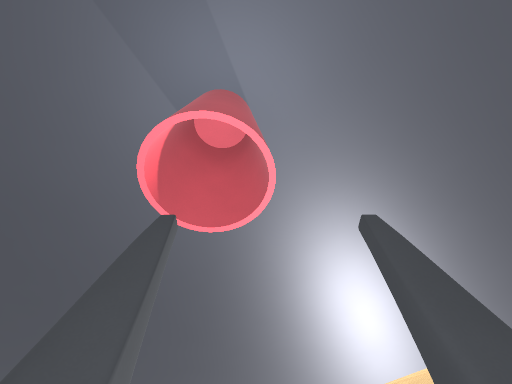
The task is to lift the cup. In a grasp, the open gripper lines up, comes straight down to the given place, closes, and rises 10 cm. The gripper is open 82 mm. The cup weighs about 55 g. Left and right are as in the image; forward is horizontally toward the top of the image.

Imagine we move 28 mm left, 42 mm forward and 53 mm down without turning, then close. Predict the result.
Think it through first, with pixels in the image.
Open fingertips: (132, 95) and (289, 97)
Their height above the table: 61 mm
Way in: clear.
The fingers overlap it by 30 mm from their tips.
They meet a corner or a slope.
That's too steep for friction to hold.
Answer: It slips out as the fingers close.
